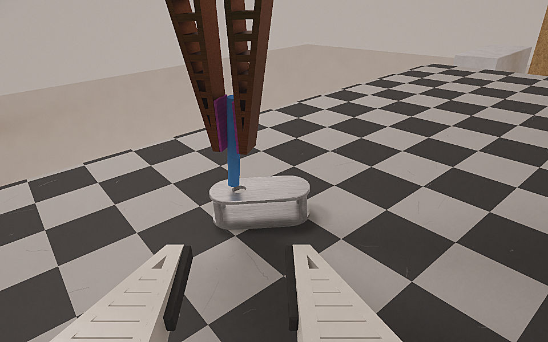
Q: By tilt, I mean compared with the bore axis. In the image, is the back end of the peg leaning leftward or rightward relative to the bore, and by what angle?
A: Rightward, 5°
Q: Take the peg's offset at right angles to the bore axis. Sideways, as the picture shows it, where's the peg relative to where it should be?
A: Too far left
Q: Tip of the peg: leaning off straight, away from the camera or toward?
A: Away
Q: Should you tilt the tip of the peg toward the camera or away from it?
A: toward
